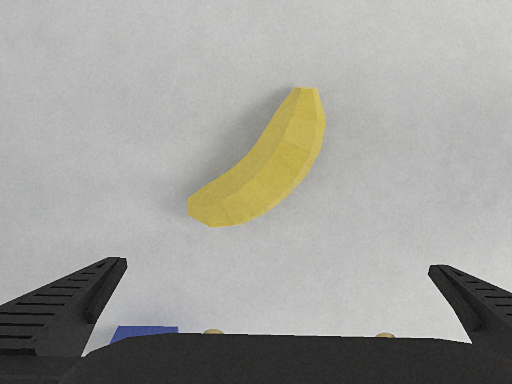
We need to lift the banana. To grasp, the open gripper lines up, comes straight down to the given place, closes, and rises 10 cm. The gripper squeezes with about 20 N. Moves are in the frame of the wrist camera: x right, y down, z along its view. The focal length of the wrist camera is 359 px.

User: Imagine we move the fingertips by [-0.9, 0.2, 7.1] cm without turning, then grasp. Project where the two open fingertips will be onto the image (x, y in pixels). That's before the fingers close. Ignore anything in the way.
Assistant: [157, 240] and [352, 245]

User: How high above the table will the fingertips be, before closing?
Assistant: 1.8 cm

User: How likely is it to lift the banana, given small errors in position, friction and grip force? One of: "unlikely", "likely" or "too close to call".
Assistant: unlikely

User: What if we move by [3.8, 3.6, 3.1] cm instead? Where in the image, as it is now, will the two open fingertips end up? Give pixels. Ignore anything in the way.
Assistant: [238, 328] and [481, 334]

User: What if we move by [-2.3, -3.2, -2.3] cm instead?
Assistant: [21, 168] and [386, 177]

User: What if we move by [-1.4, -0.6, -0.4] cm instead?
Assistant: [82, 247] and [394, 254]
